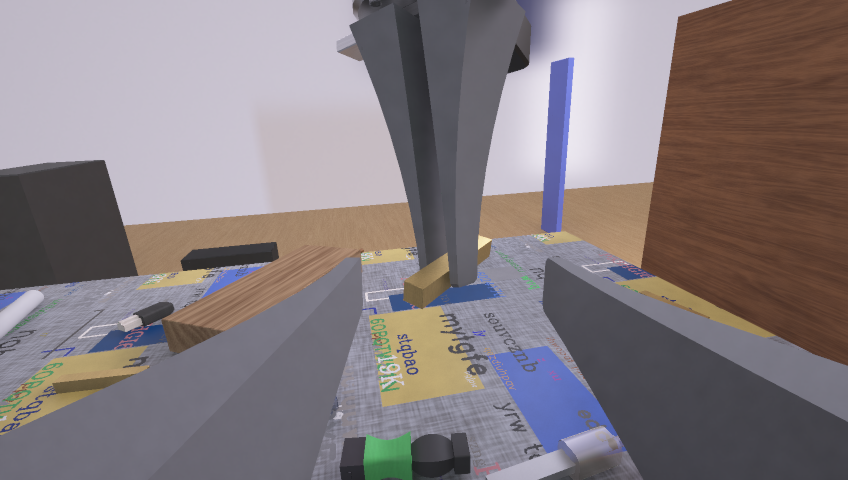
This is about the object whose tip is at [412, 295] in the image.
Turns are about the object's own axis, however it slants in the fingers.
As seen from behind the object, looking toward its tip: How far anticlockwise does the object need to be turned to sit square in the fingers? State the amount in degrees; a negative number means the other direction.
-19
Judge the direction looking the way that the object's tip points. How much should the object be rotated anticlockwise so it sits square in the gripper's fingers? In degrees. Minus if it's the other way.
-19
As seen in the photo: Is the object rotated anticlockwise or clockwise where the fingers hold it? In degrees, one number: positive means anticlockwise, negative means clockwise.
-19
